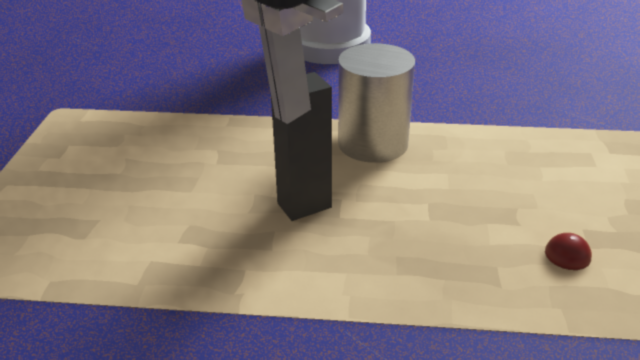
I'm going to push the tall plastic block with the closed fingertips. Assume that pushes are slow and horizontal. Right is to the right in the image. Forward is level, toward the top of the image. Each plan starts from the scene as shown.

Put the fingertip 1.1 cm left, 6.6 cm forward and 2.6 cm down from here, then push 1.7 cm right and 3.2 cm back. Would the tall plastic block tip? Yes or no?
Yes

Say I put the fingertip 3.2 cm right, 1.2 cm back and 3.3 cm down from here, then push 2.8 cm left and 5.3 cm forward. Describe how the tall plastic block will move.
It starts to tip over.

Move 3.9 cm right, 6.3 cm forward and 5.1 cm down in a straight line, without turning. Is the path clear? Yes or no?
No
